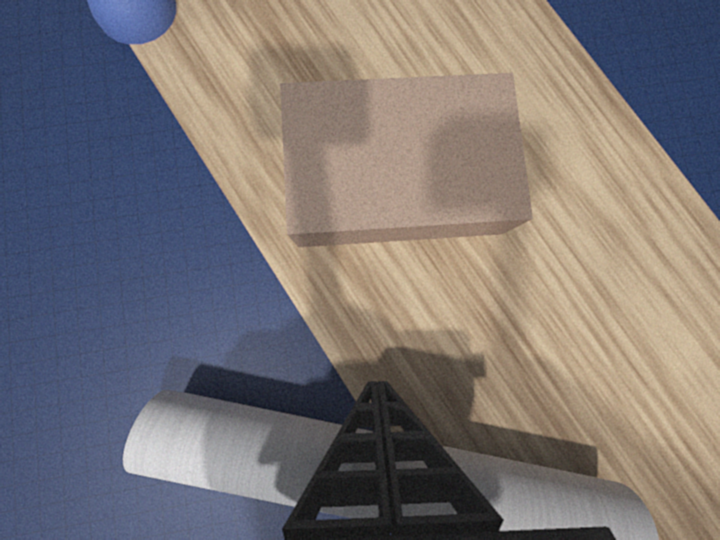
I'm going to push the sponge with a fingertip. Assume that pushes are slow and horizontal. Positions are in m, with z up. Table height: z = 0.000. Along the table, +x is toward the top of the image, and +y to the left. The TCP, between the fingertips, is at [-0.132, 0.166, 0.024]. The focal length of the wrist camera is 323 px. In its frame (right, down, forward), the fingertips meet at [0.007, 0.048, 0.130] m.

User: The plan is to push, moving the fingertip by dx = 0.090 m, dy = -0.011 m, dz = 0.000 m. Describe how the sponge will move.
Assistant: It slides along with almost no turn.

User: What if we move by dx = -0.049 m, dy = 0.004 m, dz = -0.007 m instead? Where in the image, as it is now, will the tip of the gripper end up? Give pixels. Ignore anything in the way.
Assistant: [367, 509]
